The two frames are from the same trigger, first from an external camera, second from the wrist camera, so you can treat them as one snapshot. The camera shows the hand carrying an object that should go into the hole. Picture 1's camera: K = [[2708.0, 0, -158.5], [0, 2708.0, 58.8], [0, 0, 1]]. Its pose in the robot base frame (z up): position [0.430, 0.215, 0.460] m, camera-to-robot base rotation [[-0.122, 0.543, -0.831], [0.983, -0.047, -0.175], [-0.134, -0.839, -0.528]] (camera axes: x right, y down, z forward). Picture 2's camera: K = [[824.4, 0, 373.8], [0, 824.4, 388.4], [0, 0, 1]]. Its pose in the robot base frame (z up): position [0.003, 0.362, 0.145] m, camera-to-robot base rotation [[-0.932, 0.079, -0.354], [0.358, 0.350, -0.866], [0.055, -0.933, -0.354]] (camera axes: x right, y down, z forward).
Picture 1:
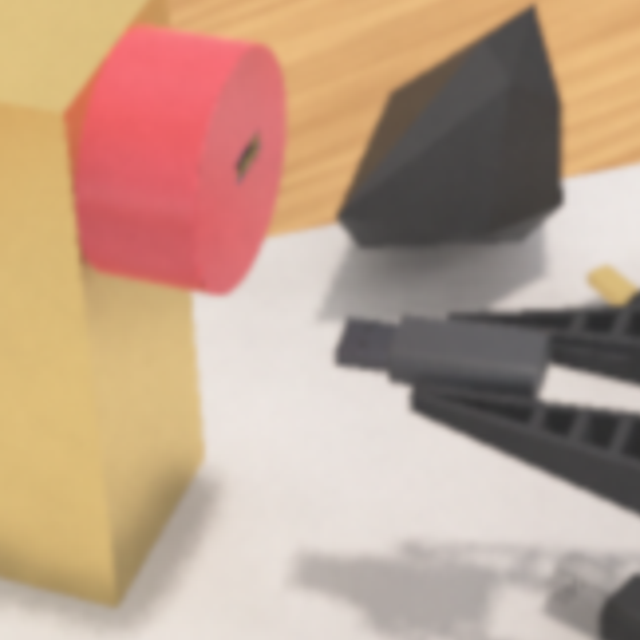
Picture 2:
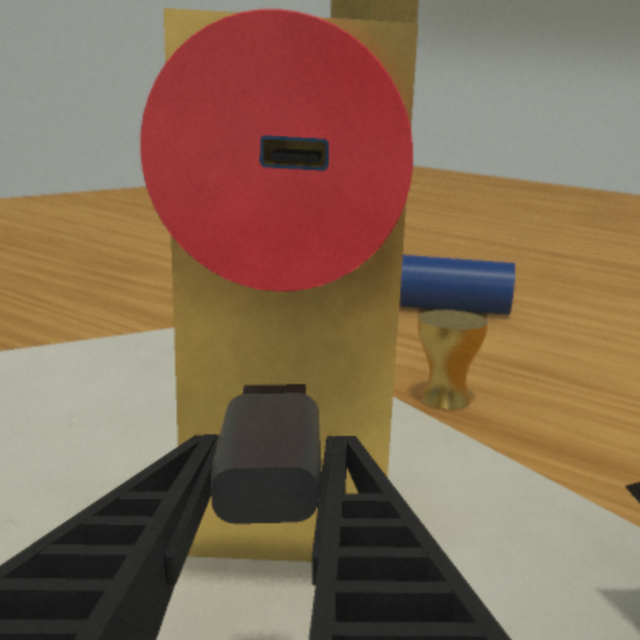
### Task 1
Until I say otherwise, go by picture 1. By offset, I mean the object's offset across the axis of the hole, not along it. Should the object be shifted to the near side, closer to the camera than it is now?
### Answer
Yes

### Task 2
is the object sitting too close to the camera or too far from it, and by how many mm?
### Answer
too far from the camera, 27 mm

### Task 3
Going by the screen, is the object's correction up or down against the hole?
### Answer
The correction is up on the screen.

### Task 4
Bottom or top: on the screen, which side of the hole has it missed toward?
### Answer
bottom

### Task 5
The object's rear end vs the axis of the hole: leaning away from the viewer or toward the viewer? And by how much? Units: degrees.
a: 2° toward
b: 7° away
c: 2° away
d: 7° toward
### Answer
c

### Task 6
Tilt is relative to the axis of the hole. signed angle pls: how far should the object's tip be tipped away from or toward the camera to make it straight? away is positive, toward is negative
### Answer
+2°

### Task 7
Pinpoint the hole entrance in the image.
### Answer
(248, 156)

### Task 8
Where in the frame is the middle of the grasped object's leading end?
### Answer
(340, 341)

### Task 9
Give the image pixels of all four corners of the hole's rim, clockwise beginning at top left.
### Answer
(257, 131), (258, 150), (238, 182), (237, 163)

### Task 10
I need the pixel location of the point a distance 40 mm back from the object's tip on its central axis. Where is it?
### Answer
(527, 366)

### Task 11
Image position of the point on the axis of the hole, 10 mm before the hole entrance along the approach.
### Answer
(293, 164)

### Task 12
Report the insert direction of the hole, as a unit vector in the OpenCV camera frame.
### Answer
[-0.88, -0.15, 0.46]

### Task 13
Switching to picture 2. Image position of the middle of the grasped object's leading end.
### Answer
(275, 395)

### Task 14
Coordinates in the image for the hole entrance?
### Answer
(294, 153)

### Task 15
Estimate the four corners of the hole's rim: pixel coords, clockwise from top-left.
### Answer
(263, 138), (325, 142), (324, 167), (263, 163)

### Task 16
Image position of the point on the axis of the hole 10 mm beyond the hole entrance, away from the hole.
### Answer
(289, 157)

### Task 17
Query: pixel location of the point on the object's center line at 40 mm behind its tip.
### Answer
(266, 486)

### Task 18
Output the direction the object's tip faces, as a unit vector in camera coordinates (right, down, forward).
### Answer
[-0.08, -0.33, 0.94]

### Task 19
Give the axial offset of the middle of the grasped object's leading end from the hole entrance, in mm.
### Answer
19 mm

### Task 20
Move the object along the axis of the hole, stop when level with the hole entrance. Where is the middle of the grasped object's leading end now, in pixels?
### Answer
(284, 363)

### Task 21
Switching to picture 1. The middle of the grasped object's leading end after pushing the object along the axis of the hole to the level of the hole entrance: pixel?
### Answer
(257, 324)
